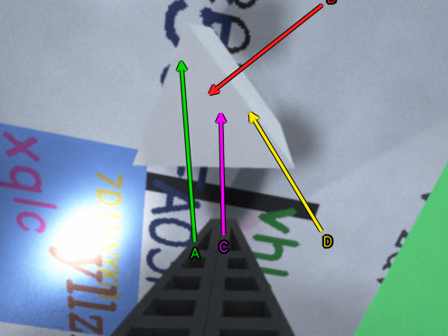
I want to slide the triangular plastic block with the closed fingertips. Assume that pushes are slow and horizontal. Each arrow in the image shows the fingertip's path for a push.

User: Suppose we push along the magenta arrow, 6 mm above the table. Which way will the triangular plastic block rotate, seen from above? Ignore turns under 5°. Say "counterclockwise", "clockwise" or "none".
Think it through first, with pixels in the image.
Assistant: The push goes from (223, 233) to (220, 114).
In the image, it goes mostly up.
The center of mass is at (215, 106). Projected to the push's height, it's at (220, 97).
The push's line passes through the center of mass.
Pushing up, through the center of mass, slides it with almost no turn.
Answer: none
